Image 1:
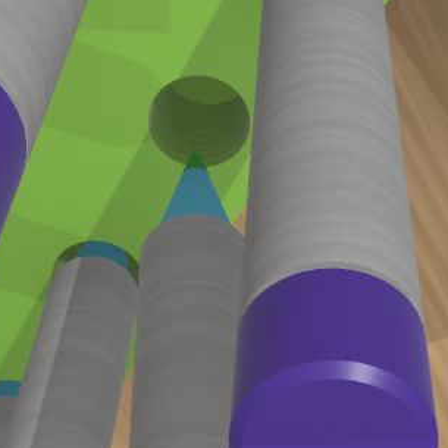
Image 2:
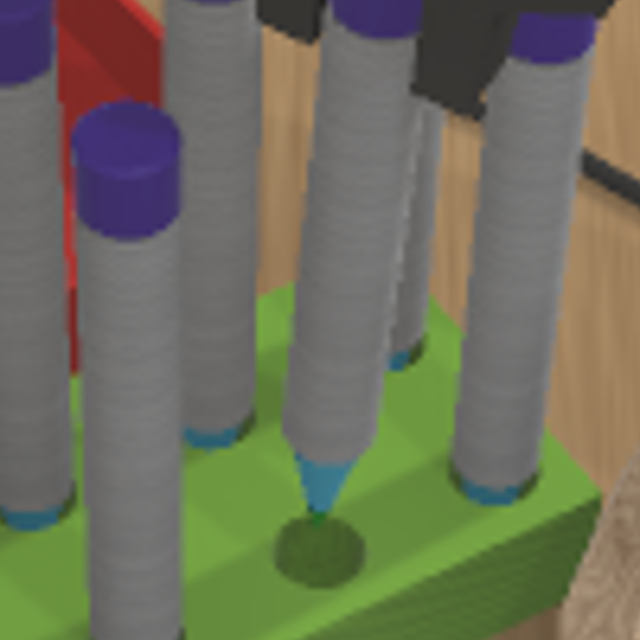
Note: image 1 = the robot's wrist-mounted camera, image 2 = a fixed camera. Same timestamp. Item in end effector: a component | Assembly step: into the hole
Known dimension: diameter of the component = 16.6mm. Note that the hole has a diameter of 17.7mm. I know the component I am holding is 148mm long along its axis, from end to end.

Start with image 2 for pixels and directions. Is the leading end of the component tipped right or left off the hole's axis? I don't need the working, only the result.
left
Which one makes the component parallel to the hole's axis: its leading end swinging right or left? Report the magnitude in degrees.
right, 2 deg
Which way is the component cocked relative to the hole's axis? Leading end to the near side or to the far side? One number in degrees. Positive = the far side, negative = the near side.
4
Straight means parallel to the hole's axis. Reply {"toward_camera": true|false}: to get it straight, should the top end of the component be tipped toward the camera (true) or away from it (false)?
{"toward_camera": false}
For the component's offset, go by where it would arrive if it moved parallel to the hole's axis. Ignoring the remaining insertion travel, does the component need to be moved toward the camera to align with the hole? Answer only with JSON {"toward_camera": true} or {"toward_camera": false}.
{"toward_camera": false}
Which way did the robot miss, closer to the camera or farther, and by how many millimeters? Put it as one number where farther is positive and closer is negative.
-1 mm
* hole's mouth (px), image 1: [199, 122]
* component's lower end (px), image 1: [195, 157]
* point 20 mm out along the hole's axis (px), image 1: [190, 179]
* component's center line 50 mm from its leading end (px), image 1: [195, 347]
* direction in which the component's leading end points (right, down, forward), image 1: [0.00, -0.61, 0.79]
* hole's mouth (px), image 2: [319, 551]
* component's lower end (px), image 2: [316, 524]
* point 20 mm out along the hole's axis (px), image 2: [322, 480]
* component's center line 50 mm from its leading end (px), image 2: [338, 353]
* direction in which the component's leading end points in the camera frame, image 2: [-0.09, 0.53, 0.84]
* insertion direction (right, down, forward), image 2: [-0.05, 0.60, 0.80]
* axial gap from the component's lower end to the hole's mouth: 10 mm
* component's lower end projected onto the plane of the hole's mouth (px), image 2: [315, 557]
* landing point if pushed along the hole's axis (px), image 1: [199, 130]
